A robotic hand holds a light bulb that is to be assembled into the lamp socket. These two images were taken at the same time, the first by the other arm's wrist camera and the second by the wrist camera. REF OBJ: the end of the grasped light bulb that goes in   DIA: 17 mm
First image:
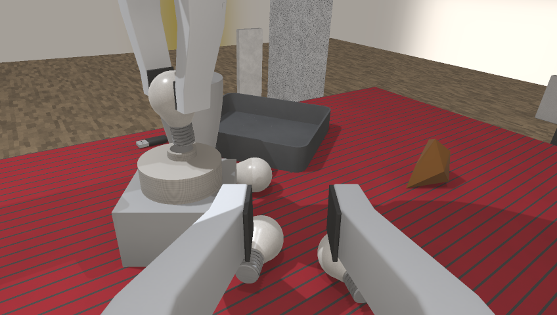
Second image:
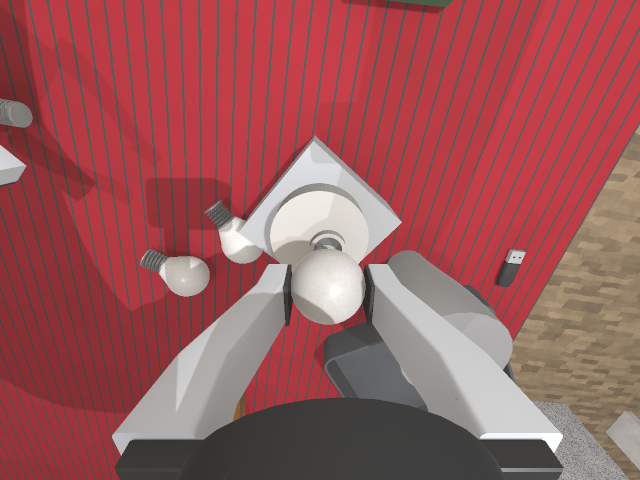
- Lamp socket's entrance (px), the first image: (181, 147)
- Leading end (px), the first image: (184, 141)
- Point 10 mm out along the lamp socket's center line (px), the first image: (180, 136)
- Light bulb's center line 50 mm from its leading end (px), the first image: (171, 79)
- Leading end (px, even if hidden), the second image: (326, 257)
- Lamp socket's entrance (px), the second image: (327, 250)
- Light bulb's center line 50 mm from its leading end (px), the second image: (328, 298)
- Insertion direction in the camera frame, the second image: [0.00, -0.41, 0.91]
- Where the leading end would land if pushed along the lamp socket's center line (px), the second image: (325, 253)
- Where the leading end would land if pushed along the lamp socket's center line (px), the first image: (185, 147)
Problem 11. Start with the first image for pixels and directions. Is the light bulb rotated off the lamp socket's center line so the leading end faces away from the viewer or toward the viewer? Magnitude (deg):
Away, 3°
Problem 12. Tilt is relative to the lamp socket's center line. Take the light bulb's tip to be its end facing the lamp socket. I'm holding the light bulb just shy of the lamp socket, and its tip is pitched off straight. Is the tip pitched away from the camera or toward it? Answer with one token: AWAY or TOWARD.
AWAY
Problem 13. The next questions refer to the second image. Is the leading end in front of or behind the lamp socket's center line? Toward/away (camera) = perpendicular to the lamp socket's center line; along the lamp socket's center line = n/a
Behind
